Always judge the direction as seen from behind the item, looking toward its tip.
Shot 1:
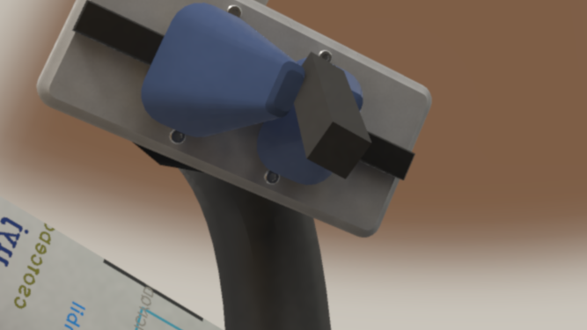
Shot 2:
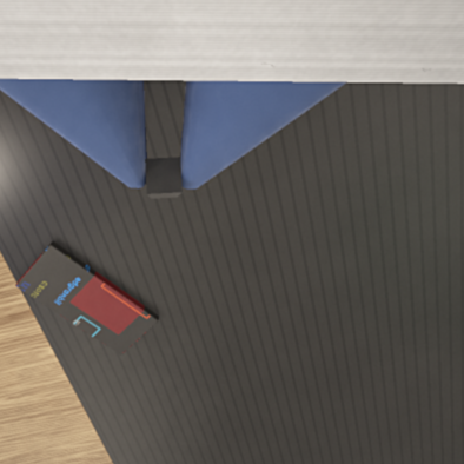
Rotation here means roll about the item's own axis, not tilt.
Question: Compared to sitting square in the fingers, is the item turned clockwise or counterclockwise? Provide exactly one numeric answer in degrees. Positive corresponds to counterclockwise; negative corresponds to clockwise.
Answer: +4

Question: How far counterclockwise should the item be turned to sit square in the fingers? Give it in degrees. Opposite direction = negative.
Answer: -4
